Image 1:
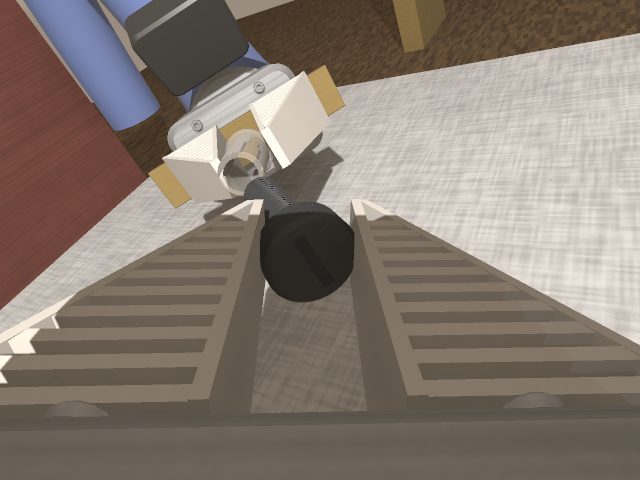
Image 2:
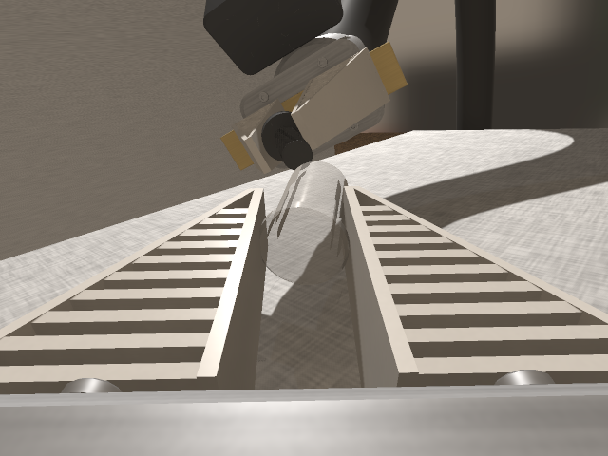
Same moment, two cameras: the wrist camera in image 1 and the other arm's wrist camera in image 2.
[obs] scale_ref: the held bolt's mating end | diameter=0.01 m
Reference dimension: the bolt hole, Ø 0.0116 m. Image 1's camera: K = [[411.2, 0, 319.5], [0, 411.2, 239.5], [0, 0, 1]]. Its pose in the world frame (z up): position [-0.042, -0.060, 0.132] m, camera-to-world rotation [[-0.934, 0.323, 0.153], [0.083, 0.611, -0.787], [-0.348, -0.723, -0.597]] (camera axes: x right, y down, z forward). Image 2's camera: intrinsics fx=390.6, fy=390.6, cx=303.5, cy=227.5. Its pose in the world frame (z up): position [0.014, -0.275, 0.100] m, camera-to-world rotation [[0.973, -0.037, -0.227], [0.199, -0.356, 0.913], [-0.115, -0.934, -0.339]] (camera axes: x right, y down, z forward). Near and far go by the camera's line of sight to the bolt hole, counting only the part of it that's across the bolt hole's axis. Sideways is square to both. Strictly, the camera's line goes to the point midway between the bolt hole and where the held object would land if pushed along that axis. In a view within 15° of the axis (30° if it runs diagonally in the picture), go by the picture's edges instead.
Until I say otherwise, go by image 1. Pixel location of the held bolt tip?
(261, 193)
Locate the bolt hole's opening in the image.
(240, 174)
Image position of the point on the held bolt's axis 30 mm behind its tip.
(297, 240)
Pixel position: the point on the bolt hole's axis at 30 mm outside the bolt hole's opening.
(226, 211)
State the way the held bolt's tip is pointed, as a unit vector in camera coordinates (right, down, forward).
[-0.37, -0.42, 0.83]
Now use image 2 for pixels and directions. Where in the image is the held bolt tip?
(297, 156)
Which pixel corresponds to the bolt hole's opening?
(318, 188)
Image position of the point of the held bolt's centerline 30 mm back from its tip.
(287, 139)
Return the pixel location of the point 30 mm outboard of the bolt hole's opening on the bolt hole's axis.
(329, 147)
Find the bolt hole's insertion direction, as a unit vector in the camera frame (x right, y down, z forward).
[-0.15, 0.52, -0.84]
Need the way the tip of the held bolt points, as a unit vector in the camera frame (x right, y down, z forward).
[0.15, 0.38, -0.91]
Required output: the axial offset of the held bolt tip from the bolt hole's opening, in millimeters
25.9 mm
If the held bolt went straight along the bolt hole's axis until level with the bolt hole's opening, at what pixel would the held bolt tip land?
(281, 192)
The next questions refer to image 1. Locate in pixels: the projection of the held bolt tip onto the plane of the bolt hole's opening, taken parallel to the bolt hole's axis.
(268, 165)
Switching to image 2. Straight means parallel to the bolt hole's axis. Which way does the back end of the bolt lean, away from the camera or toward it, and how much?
Away from the camera, 14 degrees.
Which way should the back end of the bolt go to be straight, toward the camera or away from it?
Toward the camera, by 14°.
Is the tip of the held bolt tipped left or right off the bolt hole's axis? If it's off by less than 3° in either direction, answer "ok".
Right
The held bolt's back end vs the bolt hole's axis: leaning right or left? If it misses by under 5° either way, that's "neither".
Left
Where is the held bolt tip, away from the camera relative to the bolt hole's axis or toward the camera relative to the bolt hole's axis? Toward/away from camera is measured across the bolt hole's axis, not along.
Away
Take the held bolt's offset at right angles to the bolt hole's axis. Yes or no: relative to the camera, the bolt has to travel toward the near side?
Yes
